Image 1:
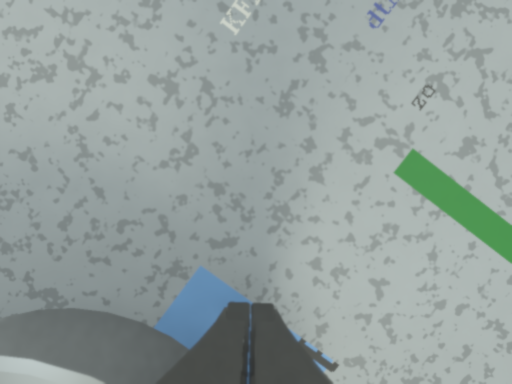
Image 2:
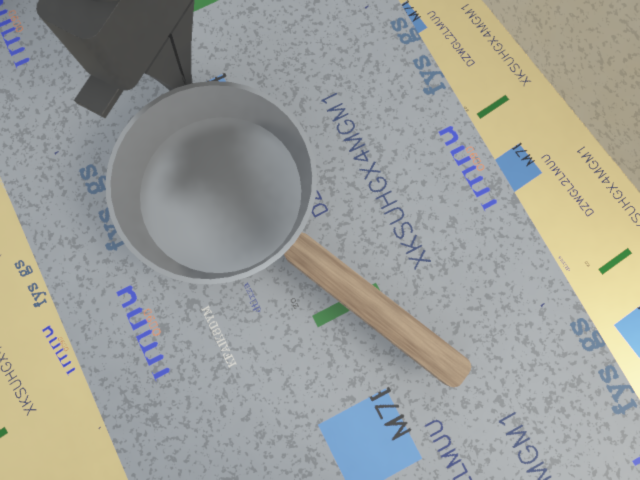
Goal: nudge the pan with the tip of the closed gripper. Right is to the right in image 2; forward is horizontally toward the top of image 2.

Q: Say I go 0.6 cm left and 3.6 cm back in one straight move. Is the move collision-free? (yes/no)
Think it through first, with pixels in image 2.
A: Path of the gripper's tip: [182, 88] to [173, 132]
Height above the table: 0.8 cm to 0.8 cm
After 0.3 cm, a finger hits the pan at [172, 91].
Answer: no
